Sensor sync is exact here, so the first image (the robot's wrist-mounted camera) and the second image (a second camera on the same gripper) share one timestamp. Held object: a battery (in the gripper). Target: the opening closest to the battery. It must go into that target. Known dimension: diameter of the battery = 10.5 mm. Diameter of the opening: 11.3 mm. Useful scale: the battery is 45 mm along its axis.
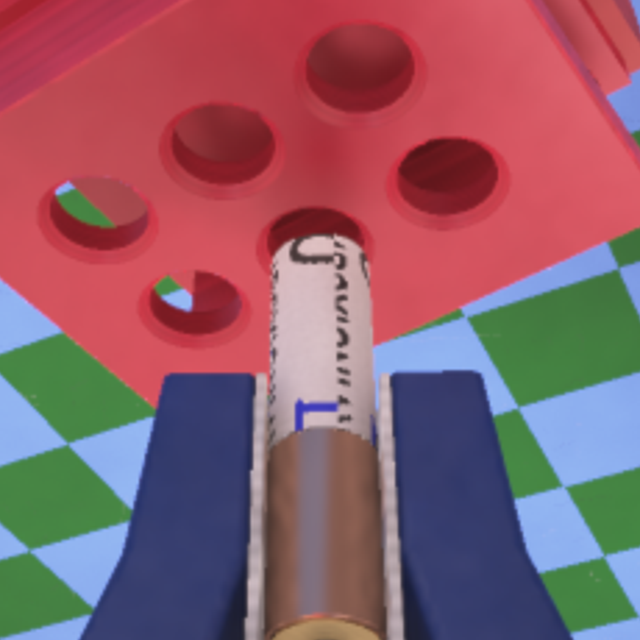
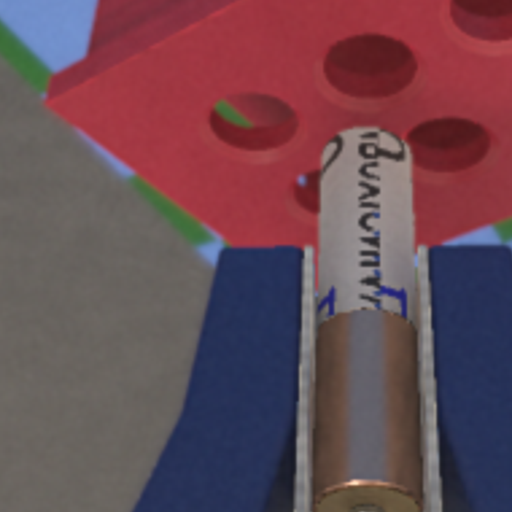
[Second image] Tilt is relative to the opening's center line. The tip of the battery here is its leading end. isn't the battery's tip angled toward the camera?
no
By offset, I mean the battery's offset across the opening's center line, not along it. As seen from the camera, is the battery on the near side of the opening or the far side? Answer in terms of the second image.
far
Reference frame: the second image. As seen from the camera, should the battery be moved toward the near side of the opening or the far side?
near
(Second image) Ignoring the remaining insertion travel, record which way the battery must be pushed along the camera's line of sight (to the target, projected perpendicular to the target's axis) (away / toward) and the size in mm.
Toward, 5.4 mm
